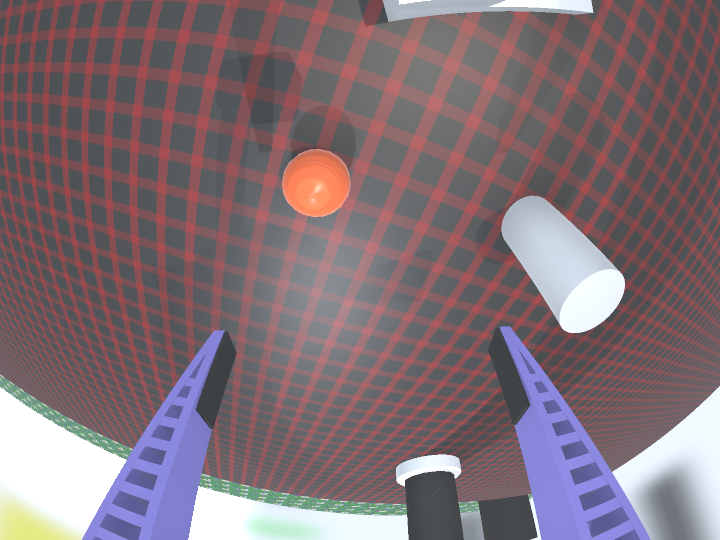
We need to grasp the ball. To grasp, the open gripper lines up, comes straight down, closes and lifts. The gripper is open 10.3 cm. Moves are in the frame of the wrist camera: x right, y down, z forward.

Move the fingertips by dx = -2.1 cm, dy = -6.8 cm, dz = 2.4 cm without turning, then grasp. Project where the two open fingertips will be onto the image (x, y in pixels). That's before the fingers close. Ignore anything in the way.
(214, 189) and (427, 181)

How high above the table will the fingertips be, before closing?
1.4 cm

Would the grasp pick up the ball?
Yes

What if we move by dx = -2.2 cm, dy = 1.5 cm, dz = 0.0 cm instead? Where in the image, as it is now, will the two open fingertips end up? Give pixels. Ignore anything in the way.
(189, 372) and (438, 377)

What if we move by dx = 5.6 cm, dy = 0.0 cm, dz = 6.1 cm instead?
(370, 320) and (533, 313)

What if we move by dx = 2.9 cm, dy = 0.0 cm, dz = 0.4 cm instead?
(303, 343) and (545, 332)

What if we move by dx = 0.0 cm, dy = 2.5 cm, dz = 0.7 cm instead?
(243, 393) and (480, 390)
